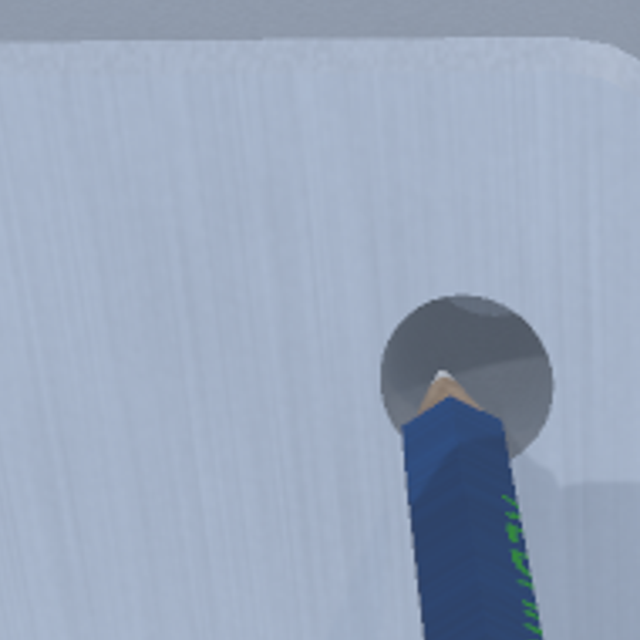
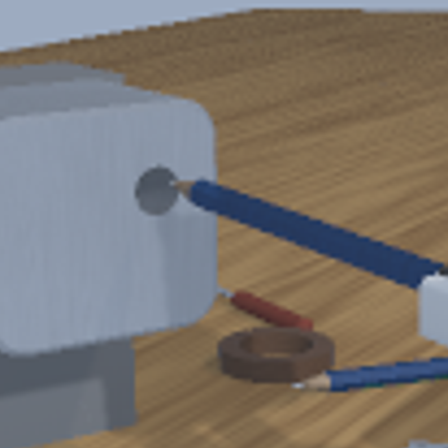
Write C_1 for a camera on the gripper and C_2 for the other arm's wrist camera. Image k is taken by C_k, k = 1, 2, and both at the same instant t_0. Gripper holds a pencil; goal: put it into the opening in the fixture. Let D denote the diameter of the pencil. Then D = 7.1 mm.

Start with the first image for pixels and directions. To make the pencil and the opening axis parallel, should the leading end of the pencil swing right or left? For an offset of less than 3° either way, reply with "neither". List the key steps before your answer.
Leading end at [442, 375]
30 mm back along its center line: [475, 599]
If it were straight, that would be at [405, 564]
The difference has a component of 76.0 px right
At about 18.14 px/mm, that's 76.0 / 18.14 = 4.2 mm
Its rear end leans asin(4.2 / 30) = 8° that way, so its leading end points left
Final answer: Right
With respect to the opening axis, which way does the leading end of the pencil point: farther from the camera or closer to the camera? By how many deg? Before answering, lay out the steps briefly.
Leading end at [442, 375]
30 mm back along its center line: [475, 599]
If it were straight, that would be at [405, 564]
The difference has a component of 21.8 px farther from the camera
At about 16.9 px/mm, that's 21.8 / 16.9 = 1.3 mm
Its rear end leans asin(1.3 / 30) = 2° that way, so its leading end points closer to the camera
Final answer: 2° closer
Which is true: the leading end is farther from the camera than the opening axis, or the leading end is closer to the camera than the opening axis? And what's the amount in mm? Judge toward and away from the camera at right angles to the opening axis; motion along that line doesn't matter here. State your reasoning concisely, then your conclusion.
The first image: leading end at [442, 375], opening at [466, 384]
The second image: leading end at [171, 182], opening at [157, 191]
Let g be the gap along the axis, d the offset away from the first image's camera, and s the offset to the right in the first image
s ≈ -1.7 mm
In the first image it looks -0.2 mm out along the axis: 0.34 g + 0.94 d + 0.01 s = -0.2
In the second image it looks 2.4 mm out along the axis: 0.49 g + 0.15 d + 0.86 s = 2.4
Solving: g = 8.9 mm, d = -3.4 mm
Final answer: 3.4 mm closer
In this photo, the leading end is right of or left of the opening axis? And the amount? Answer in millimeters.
1.7 mm left
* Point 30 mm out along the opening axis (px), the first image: [436, 562]
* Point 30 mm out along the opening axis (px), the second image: [219, 213]
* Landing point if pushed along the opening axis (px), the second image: [153, 176]
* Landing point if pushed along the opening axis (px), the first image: [451, 329]
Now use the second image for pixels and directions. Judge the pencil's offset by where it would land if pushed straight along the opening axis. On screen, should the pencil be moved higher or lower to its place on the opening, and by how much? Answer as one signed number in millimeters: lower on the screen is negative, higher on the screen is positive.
-3.1 mm
